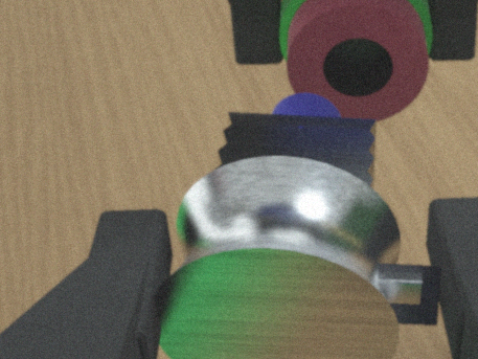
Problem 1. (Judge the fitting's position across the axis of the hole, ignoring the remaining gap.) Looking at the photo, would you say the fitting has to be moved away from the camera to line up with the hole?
No

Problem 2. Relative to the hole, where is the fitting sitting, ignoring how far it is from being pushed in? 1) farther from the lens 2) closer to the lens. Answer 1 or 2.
1

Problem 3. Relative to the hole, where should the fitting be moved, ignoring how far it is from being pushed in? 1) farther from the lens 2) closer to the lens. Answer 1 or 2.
2

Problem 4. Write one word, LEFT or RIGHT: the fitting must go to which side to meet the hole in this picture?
RIGHT

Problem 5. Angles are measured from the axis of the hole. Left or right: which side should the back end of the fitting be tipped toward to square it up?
Right

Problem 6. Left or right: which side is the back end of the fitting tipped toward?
Left
